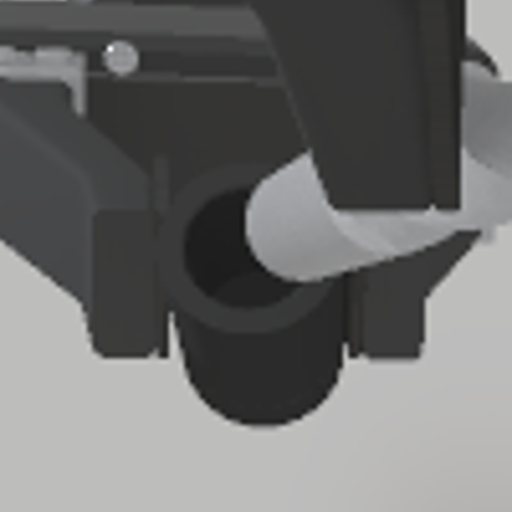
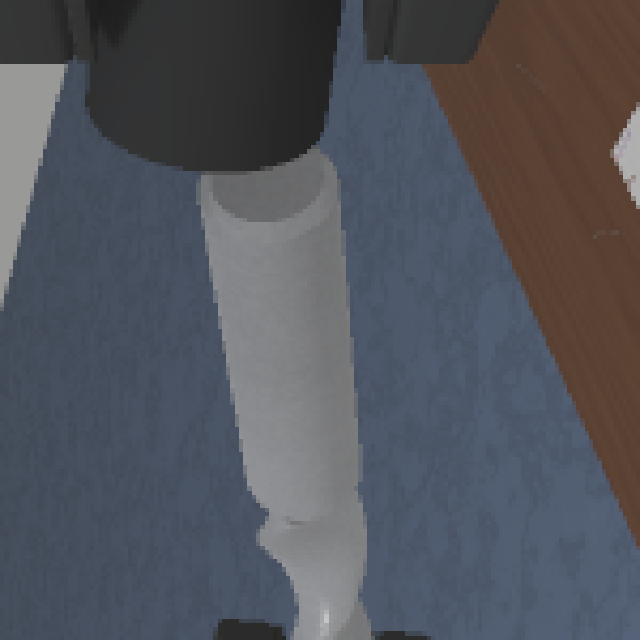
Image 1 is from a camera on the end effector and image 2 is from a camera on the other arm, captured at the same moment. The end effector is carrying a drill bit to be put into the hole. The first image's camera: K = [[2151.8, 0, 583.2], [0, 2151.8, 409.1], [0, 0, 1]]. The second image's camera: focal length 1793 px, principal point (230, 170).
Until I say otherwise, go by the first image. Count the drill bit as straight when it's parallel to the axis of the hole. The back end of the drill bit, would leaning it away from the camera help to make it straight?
Yes
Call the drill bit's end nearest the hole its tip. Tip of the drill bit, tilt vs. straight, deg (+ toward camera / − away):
-18°
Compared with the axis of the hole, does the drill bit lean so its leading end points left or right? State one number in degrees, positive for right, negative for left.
-9
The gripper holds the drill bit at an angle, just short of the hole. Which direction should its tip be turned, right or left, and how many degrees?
Right, 9 degrees
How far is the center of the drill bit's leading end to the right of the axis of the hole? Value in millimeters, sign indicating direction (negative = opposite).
6
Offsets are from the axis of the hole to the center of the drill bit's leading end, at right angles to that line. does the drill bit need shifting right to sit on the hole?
no
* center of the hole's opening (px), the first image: (249, 247)
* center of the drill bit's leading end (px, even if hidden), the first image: (300, 224)
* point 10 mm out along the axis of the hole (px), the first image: (244, 212)
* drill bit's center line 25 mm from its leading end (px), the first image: (344, 205)
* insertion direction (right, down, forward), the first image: [-0.10, 0.28, 0.95]
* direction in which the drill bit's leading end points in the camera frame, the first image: [-0.29, -0.01, 0.96]
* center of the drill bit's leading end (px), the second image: (266, 178)
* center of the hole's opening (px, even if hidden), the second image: (206, 108)
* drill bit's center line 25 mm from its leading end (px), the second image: (288, 349)
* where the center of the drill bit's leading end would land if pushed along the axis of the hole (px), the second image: (275, 114)
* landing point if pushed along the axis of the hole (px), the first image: (302, 245)
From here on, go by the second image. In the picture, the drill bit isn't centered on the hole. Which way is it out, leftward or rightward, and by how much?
Rightward, 6 mm
